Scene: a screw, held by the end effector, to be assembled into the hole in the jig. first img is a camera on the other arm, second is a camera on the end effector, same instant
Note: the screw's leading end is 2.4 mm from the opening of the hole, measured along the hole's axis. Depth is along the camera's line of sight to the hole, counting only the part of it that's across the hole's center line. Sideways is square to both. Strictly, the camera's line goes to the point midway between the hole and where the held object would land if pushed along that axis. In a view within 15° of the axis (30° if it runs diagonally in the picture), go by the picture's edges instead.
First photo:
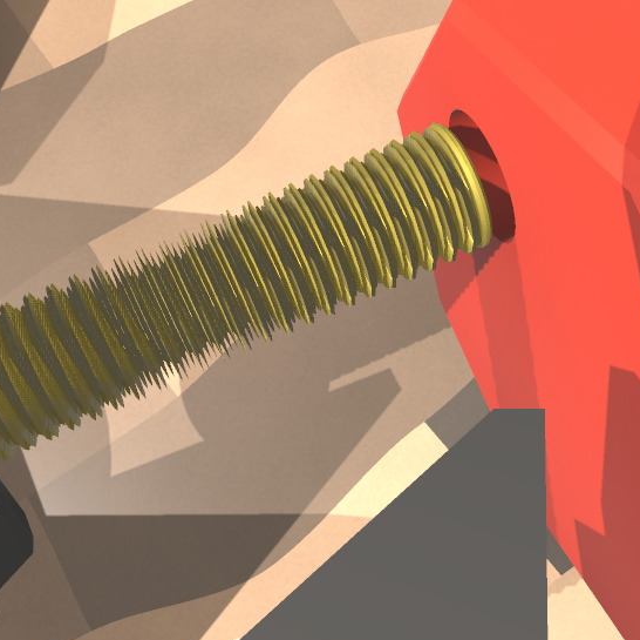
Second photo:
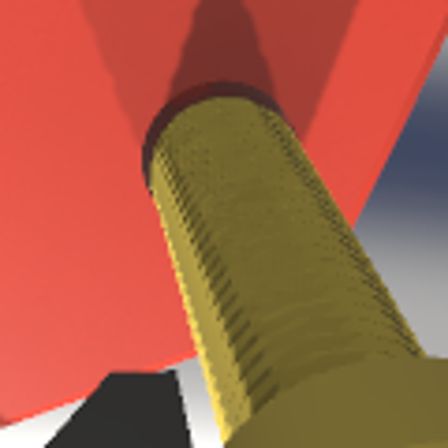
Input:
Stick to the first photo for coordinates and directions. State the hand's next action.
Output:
It's lined up and straight, so push it straight in.
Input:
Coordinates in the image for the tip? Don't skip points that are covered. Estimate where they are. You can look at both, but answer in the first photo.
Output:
(463, 184)
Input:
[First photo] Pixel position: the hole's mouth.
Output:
(481, 177)
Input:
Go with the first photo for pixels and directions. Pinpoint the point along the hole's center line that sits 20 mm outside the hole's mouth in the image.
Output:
(326, 244)
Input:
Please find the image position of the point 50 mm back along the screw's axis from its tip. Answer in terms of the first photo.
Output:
(55, 360)
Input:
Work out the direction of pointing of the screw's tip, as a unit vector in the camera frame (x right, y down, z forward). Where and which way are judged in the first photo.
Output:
[0.90, -0.41, 0.18]
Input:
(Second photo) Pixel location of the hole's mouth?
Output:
(220, 158)
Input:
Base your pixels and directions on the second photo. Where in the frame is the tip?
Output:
(224, 167)
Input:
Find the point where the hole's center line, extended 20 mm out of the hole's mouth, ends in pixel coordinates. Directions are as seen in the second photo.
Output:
(252, 228)
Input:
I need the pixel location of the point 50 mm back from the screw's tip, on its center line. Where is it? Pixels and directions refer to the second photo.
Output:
(324, 398)
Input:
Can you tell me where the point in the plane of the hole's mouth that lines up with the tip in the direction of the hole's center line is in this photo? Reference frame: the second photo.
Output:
(221, 159)
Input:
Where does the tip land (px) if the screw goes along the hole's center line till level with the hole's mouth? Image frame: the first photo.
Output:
(481, 176)
